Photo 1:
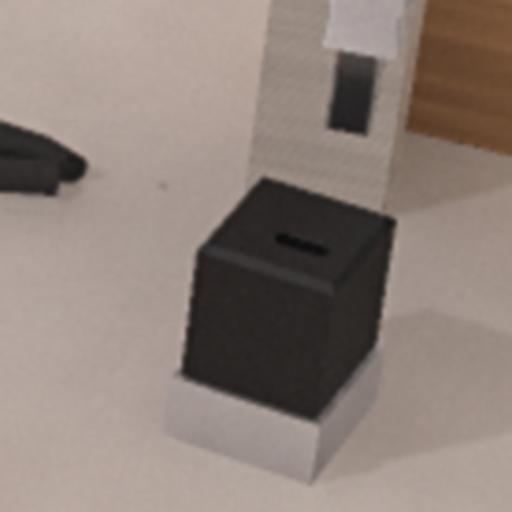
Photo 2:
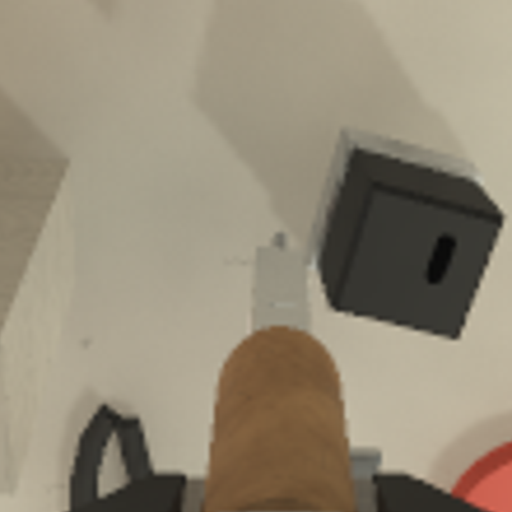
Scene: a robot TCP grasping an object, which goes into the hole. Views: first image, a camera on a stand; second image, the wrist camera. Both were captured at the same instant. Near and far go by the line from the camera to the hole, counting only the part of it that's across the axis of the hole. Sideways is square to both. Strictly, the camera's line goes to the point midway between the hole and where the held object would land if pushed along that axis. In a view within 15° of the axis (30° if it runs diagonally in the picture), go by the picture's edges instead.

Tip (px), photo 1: (347, 129)
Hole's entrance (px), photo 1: (301, 244)
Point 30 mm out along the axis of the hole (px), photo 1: (325, 80)
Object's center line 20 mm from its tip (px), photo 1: (366, 19)
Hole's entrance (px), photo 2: (440, 259)
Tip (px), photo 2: (279, 253)
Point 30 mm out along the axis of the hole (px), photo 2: (477, 322)
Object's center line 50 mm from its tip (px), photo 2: (279, 370)
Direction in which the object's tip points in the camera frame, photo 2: [0.00, -0.51, 0.86]
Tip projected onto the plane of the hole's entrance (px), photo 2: (277, 245)
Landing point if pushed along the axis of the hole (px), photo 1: (344, 151)
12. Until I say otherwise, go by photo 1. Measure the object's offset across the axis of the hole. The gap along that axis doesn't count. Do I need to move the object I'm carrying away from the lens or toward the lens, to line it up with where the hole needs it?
I need to move it toward the lens.
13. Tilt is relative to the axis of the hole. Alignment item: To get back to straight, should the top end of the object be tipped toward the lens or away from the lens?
The top end should be tipped 4° toward the lens.
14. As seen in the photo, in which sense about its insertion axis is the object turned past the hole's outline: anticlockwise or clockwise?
anticlockwise
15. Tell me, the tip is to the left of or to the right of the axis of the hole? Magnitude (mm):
Right, 4.6 mm
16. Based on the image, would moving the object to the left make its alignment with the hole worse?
No
